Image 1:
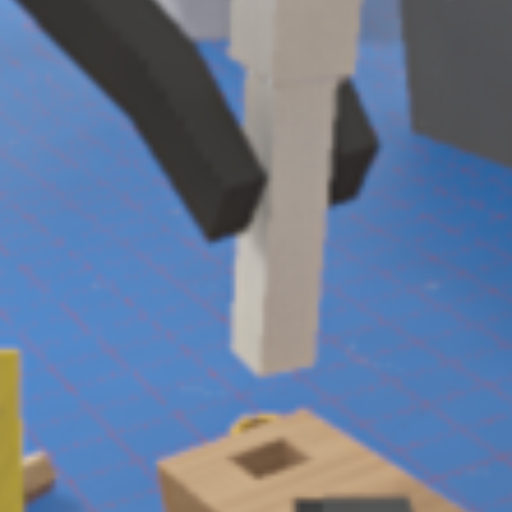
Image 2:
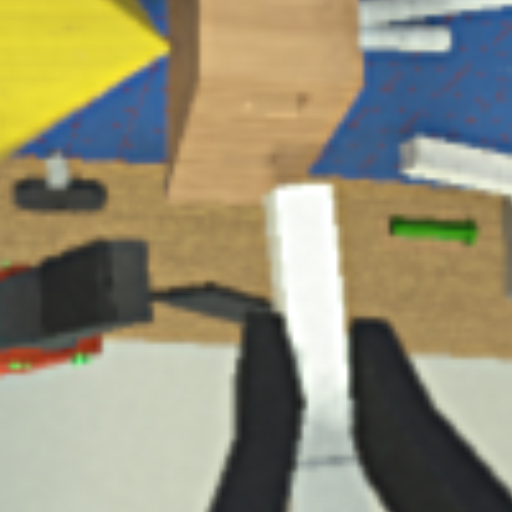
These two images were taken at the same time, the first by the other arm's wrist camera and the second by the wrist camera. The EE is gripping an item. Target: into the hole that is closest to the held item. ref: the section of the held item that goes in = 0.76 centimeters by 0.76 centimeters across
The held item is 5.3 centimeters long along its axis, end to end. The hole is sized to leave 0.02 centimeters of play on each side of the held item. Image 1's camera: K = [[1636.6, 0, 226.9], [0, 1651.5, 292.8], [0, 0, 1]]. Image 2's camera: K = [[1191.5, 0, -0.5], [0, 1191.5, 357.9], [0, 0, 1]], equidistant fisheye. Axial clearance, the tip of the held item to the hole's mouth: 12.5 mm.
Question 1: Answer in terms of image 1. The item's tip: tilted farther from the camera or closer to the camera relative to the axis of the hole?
Farther
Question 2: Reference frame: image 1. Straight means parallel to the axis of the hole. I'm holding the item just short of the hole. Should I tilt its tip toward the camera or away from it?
Toward the camera.
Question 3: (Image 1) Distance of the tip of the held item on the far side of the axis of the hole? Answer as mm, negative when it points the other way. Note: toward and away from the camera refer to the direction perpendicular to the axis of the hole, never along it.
+1.6
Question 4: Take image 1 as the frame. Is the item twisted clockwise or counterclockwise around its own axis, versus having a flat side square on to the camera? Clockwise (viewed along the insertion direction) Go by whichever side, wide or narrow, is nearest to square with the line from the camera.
Counterclockwise
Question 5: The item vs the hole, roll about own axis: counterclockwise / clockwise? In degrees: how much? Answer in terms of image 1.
Unclear from this view: probably between 16° clockwise and 19° counterclockwise. I'd look again from closer, or from another side.
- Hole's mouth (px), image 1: [270, 458]
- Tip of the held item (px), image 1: [272, 359]
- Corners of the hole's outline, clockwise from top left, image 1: [227, 457], [282, 437], [313, 459], [257, 479]
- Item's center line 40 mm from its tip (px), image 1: [292, 41]
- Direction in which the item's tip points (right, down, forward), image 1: [-0.05, 0.90, 0.42]
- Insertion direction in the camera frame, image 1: [0.13, 0.93, 0.35]
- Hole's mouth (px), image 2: [276, 104]
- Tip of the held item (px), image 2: [296, 189]
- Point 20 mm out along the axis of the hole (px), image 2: [278, 242]
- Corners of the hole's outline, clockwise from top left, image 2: [252, 92], [309, 95], [298, 115], [244, 112]
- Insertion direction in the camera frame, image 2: [0.04, -0.99, 0.14]
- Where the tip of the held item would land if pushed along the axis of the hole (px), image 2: [294, 103]
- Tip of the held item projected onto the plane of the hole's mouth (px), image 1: [284, 450]
